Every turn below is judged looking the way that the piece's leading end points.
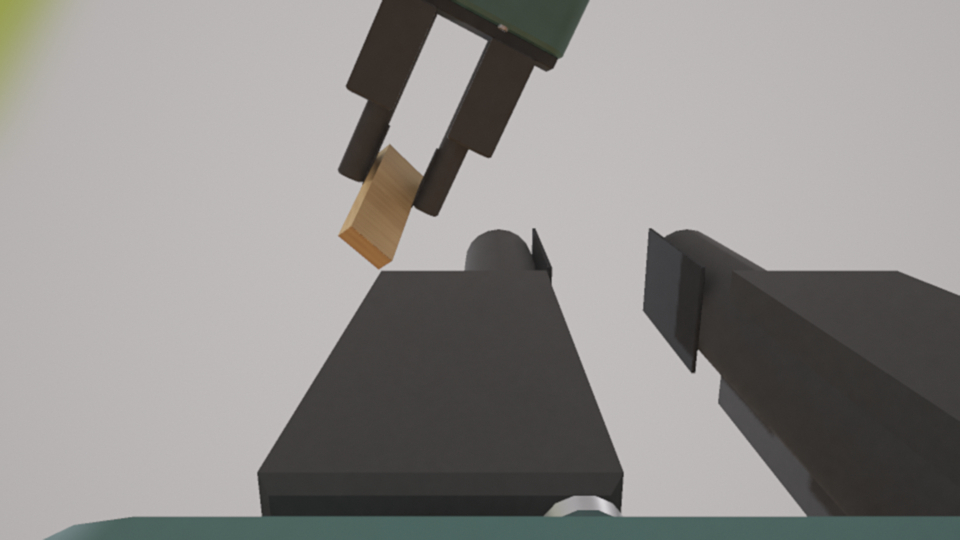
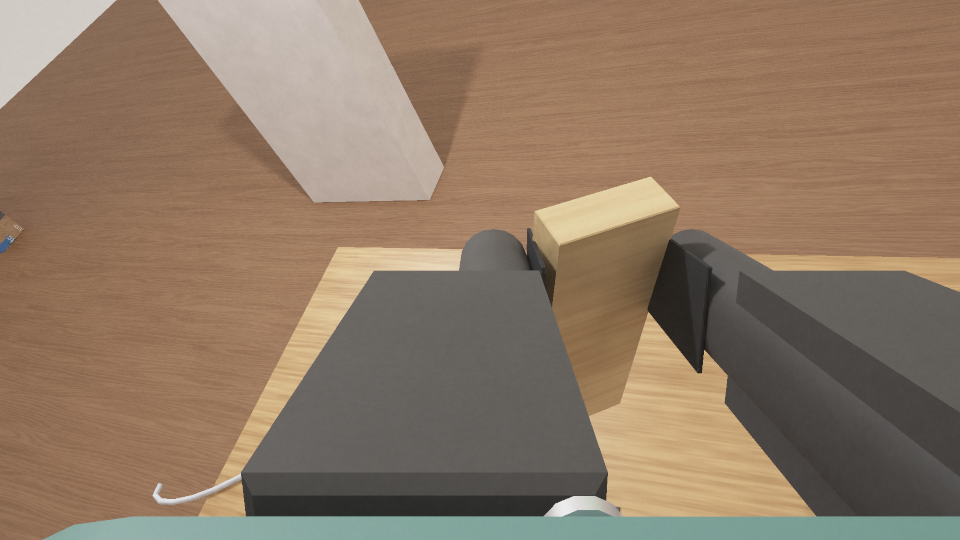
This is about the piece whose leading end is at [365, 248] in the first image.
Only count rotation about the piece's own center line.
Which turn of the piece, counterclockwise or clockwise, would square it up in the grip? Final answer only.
clockwise

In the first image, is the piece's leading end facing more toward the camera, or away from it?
toward
